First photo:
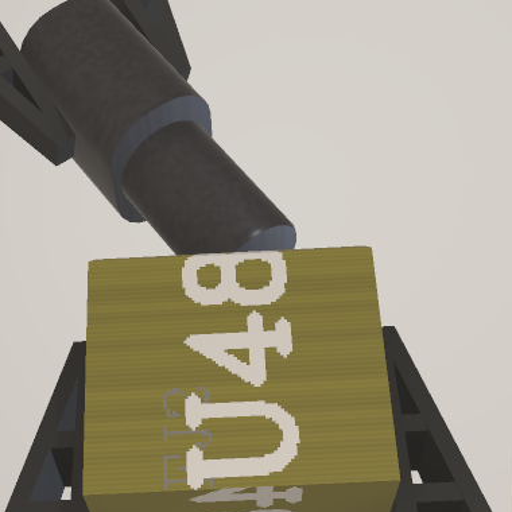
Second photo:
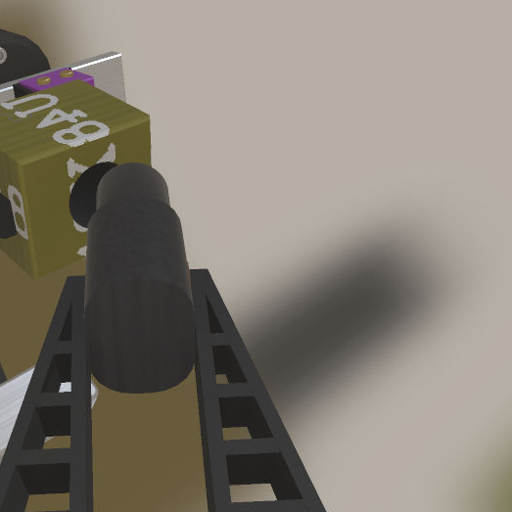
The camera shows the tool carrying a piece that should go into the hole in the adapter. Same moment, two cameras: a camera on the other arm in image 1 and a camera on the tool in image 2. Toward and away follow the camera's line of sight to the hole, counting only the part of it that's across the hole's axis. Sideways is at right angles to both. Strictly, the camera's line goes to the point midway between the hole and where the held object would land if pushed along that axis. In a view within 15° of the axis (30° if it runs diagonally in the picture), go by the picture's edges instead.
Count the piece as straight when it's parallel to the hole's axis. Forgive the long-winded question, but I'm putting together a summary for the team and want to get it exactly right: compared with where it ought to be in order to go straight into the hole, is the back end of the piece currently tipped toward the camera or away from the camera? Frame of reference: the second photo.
Toward
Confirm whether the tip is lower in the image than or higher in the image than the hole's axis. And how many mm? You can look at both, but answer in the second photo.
higher, 5 mm
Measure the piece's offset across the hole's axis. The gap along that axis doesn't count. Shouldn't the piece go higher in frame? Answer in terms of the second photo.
No
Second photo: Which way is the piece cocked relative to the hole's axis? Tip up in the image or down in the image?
up
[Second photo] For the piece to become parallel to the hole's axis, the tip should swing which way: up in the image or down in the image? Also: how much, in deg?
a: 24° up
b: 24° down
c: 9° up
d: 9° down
b
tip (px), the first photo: [255, 264]
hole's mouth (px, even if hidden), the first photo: [244, 312]
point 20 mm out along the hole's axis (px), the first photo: [238, 192]
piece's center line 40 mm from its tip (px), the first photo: [104, 95]
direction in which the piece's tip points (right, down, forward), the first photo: [0.59, 0.71, -0.39]
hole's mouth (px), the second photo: [99, 195]
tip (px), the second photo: [132, 193]
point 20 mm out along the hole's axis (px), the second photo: [151, 231]
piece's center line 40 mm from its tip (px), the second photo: [138, 306]
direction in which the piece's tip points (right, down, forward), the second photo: [-0.01, -0.57, 0.82]
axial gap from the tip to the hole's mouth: 10 mm
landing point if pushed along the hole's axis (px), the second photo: [105, 175]
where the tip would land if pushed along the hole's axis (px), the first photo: [259, 328]
